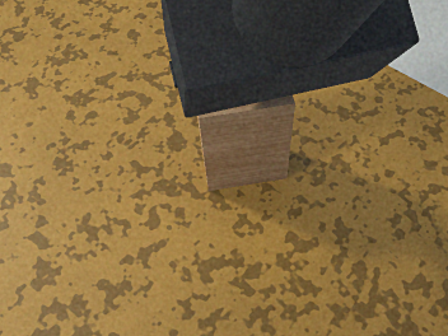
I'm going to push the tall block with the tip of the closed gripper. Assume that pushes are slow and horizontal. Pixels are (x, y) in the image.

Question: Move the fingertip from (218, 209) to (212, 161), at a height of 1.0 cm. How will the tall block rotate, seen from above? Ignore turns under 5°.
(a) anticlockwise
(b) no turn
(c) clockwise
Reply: c
